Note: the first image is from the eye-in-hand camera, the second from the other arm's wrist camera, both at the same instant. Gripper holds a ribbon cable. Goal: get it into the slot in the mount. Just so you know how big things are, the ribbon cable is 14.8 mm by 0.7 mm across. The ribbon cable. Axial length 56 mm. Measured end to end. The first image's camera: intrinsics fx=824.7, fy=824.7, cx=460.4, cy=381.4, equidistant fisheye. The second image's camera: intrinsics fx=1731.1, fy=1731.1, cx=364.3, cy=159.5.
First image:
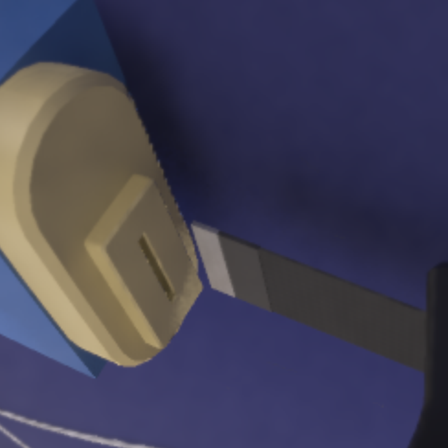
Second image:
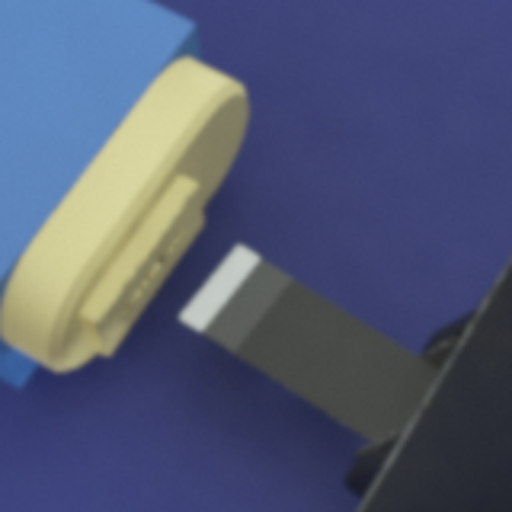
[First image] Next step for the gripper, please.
Swing the ribbon cable's tail end 4° toward the viewer, pivoting on its leading end. Shift the ribbon cable 0.39 cm toward the bottom of the picture and 0.21 cm away from the viewer. Then slide it straight in.
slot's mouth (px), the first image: (158, 270)
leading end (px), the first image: (203, 255)
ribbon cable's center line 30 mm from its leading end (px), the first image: (404, 335)
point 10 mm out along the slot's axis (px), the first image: (216, 291)
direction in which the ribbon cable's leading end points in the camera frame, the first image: [-0.92, -0.37, 0.11]
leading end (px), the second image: (209, 281)
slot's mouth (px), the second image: (153, 270)
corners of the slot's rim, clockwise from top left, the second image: (181, 229), (182, 232), (125, 312), (124, 309)
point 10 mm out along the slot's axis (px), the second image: (210, 301)
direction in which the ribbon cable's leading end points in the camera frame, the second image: [-0.83, -0.49, 0.28]
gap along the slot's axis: 0.73 cm
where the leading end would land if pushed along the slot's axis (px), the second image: (168, 259)
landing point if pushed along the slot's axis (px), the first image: (161, 241)
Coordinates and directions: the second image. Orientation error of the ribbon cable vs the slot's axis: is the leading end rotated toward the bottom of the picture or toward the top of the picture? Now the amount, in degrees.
up, 4°
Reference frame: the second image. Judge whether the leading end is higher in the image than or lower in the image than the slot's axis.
higher
